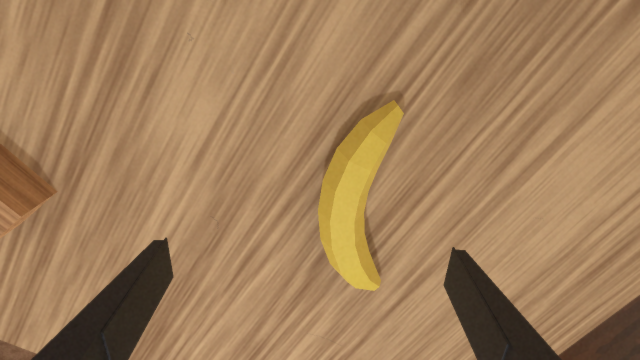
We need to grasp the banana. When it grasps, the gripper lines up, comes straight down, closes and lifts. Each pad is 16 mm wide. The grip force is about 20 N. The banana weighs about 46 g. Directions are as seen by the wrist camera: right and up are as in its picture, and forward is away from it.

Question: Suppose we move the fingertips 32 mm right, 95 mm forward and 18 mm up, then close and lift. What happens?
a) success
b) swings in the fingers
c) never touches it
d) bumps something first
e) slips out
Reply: a

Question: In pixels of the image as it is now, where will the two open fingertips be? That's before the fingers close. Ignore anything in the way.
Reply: (292, 192) and (444, 197)

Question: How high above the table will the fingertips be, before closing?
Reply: 8 mm
